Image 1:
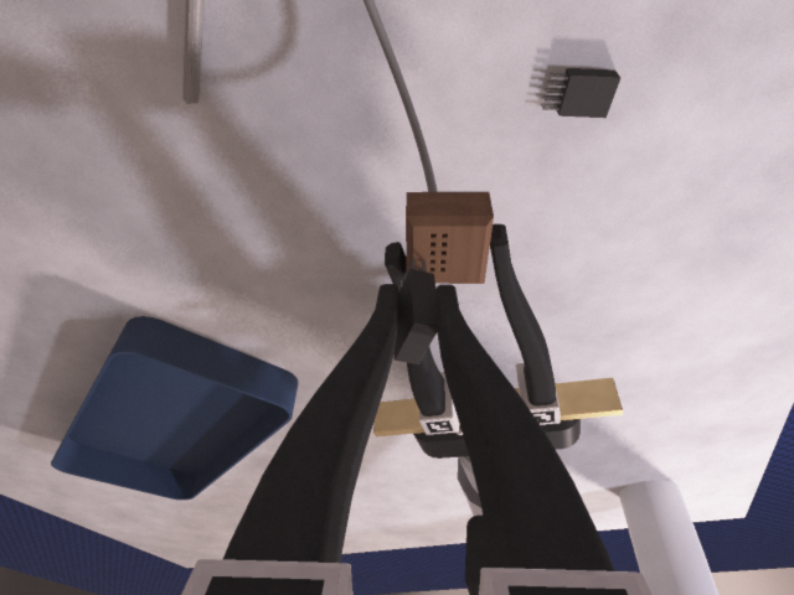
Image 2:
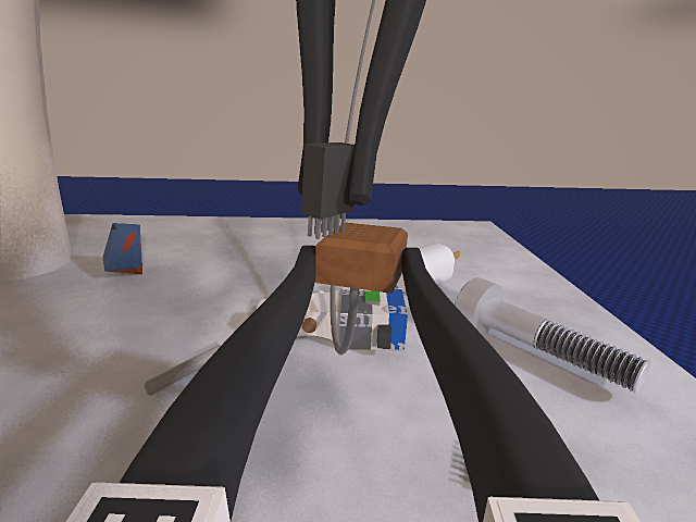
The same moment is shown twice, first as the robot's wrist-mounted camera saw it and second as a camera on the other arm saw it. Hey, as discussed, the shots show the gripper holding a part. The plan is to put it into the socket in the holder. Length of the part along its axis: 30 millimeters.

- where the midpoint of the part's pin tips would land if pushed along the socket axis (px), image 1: (411, 274)
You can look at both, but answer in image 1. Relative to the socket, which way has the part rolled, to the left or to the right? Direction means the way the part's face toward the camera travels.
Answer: right
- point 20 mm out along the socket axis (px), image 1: (439, 296)
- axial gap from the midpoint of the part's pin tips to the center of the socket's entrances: 0 mm
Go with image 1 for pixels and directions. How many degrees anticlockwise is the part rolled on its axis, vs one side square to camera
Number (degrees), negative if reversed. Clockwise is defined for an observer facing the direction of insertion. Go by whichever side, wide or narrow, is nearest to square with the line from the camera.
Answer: -22
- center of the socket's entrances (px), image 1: (438, 253)
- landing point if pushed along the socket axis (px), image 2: (326, 234)
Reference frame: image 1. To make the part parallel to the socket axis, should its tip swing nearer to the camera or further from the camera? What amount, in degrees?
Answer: further, 1 degree
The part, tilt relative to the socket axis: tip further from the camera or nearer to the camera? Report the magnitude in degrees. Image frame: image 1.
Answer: nearer, 1 degree
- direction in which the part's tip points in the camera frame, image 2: [-0.09, 0.93, 0.36]
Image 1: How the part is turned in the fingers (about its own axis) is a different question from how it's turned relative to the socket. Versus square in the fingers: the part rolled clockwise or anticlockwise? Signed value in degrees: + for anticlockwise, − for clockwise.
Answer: -19
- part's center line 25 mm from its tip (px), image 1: (415, 331)
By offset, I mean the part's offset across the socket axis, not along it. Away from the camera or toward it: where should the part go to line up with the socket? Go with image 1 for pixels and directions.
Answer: Toward it
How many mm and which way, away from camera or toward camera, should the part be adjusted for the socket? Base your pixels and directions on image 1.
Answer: 9 mm toward the camera.
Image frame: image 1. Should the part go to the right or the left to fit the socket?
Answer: It should go to the right.
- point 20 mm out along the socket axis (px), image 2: (359, 174)
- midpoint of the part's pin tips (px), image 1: (411, 274)
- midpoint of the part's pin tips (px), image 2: (326, 233)
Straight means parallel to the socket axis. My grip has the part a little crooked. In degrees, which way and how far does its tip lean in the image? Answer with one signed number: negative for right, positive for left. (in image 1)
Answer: 4°
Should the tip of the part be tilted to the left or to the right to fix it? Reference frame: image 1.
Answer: The tip should be tilted to the right.
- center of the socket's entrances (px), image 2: (357, 230)
